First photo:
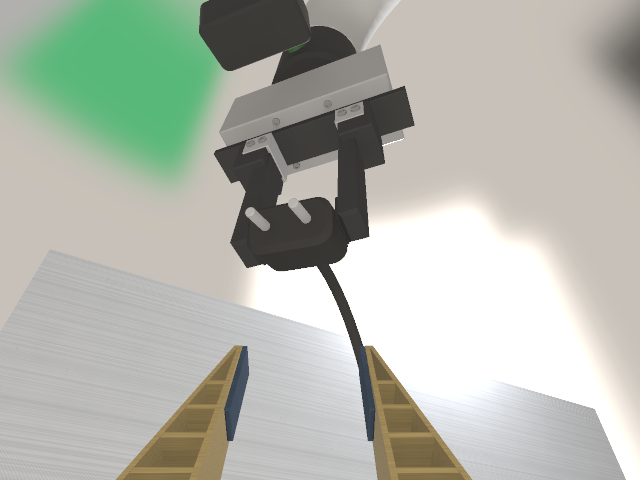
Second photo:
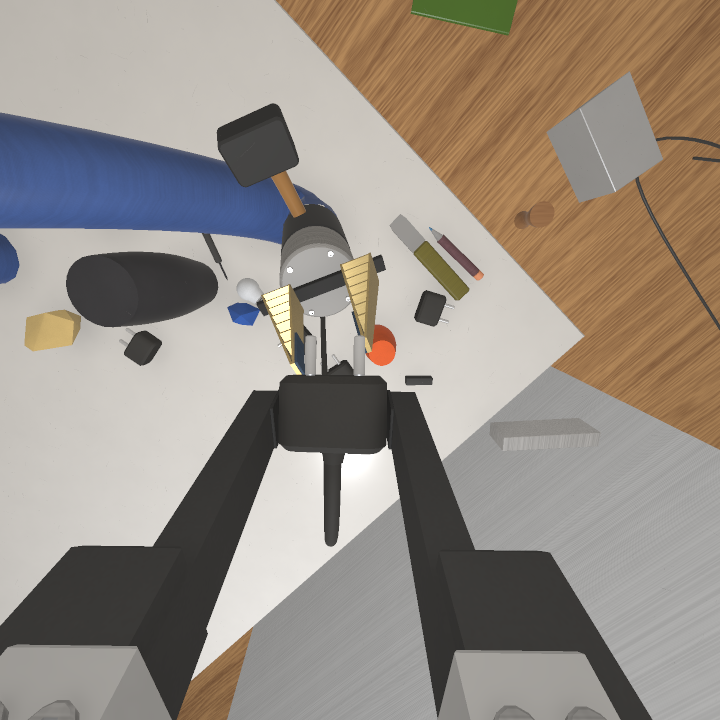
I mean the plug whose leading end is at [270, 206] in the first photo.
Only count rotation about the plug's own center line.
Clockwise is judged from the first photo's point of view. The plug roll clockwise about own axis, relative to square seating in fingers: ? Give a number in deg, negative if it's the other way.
5
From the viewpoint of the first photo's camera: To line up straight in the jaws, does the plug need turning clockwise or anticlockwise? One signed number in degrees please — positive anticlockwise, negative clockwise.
5
